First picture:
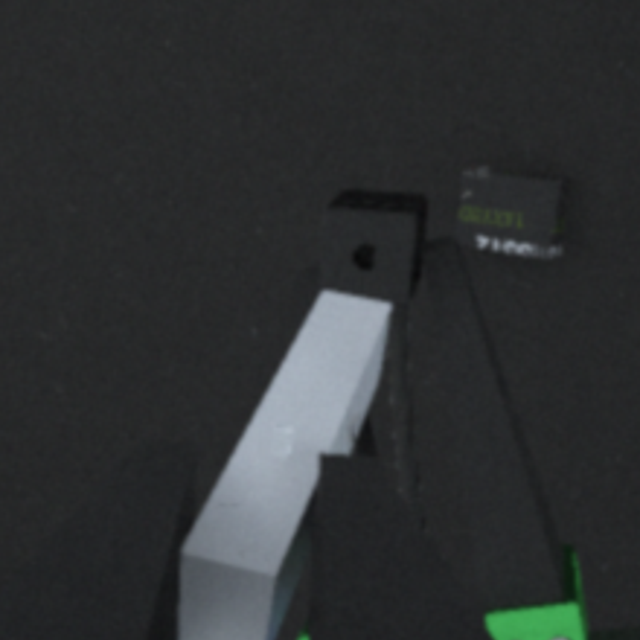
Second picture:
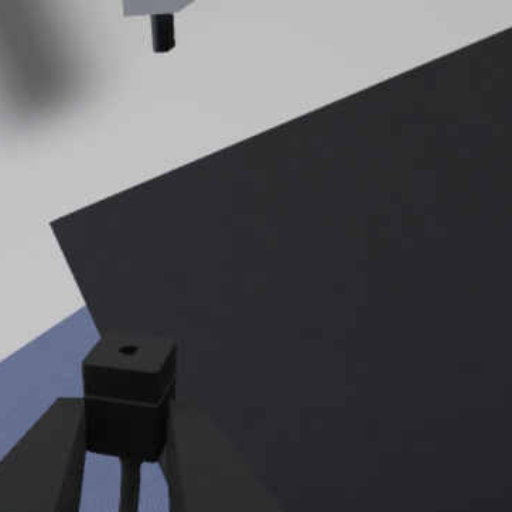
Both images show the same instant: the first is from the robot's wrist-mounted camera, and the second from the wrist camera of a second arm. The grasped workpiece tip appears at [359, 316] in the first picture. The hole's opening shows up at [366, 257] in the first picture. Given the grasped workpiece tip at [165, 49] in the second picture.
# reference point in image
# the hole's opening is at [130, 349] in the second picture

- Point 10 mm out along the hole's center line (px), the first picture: [359, 268]
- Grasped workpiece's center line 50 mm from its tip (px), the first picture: [281, 485]
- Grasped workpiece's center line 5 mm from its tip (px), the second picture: [163, 19]
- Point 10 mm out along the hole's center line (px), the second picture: [129, 308]
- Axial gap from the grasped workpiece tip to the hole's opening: 59.6 mm
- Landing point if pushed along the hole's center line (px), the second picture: [161, 346]
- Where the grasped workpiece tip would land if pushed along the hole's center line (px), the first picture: [402, 241]
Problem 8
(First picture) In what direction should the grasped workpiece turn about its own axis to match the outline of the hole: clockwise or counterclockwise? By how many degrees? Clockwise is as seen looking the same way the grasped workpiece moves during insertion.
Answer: Can't tell exactly from this view: probably between 2 deg counterclockwise and 31 deg counterclockwise. I'd look again from closer, or from another side.
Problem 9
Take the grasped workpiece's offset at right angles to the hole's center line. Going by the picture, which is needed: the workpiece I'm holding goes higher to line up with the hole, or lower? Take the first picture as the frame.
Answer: lower
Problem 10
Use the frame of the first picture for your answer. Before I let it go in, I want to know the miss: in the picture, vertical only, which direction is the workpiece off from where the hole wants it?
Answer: Up
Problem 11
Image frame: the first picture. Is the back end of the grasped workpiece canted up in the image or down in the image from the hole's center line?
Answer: Down
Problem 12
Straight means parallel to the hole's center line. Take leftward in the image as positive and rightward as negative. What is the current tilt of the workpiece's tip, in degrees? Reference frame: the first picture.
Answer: -3°
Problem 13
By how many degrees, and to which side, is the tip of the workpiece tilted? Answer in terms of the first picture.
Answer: 3° to the right
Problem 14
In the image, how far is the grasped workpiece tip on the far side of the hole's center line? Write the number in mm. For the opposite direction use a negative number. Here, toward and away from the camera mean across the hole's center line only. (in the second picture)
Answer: 1.6
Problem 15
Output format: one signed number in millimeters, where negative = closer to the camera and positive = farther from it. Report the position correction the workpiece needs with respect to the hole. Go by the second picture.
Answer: -1.6
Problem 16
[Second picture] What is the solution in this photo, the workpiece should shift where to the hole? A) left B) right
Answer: A
